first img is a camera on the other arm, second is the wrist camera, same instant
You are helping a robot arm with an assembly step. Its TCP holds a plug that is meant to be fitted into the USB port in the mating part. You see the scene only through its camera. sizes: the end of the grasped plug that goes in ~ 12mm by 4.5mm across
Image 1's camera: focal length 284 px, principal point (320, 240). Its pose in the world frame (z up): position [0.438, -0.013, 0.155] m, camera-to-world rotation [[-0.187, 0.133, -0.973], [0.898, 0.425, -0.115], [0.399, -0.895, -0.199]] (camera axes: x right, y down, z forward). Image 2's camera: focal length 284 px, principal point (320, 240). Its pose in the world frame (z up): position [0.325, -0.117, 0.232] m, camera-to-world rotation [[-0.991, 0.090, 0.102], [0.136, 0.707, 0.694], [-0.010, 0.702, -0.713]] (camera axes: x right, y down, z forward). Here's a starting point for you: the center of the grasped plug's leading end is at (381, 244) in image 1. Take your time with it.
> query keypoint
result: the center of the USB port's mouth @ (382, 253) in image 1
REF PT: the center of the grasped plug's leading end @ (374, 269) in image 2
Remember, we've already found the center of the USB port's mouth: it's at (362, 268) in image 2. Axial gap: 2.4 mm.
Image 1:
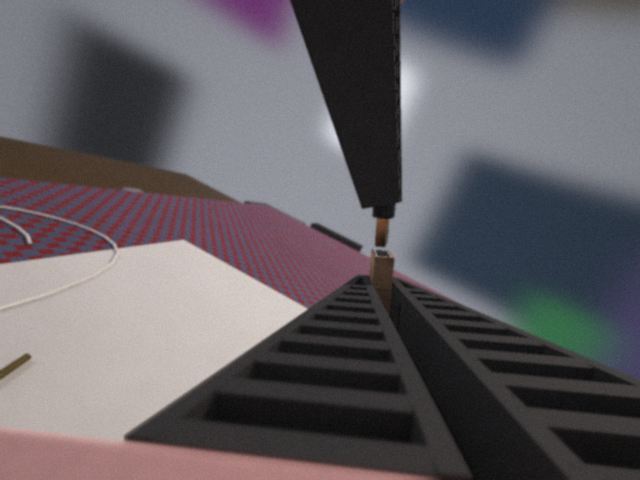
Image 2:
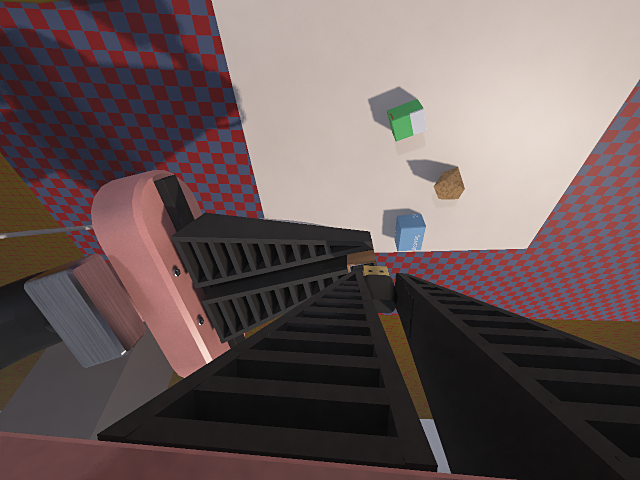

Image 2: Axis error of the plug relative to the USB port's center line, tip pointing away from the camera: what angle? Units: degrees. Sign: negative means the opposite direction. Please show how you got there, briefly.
If it were straight, the plug would be seen about 30° from end-on
It's seen about 30° from end-on
Its tail end leans 30 - 30 = 0°
Answer: 0

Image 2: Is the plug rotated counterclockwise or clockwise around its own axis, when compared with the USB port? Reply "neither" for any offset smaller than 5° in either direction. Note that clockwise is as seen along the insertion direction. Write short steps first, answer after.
Across its tip, its midline runs from (362, 269) to (386, 270)
Matched to the USB port, that would run from (362, 271) to (386, 267)
So it's rolled about 13° clockwise
Answer: clockwise

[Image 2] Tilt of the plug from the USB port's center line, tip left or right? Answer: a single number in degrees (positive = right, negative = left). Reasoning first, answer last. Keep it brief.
Tip at (374, 269)
30 mm back along its center line: (381, 305)
If it were straight, that would be at (381, 306)
The difference has a component of 0.2 px right
At about 2.47 px/mm, that's 0.2 / 2.47 = 0.1 mm
Its tail end leans asin(0.1 / 30) = 0° that way
Answer: 0

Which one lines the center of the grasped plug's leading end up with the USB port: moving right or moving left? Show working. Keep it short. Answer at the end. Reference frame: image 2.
Tip at (374, 269), USB port at (362, 268)
Gap along the axis ≈ 2.4 mm
Pushed straight in, it lands at (374, 267)
Its miss has a component of 11.8 px right
Scale that way ≈ 1.96 px/mm
Offset = 11.8 / 1.96 = 6.0 mm
Answer: left
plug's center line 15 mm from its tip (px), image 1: (384, 210)
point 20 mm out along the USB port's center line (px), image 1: (386, 204)
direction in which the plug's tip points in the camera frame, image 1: [-0.04, 0.99, 0.17]
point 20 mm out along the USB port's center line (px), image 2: (364, 290)
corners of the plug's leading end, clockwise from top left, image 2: (363, 265), (387, 266), (386, 274), (362, 272)
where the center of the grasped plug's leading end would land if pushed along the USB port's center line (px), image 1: (380, 250)

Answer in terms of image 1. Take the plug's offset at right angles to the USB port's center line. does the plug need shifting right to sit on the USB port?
yes

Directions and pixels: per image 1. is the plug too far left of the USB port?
yes
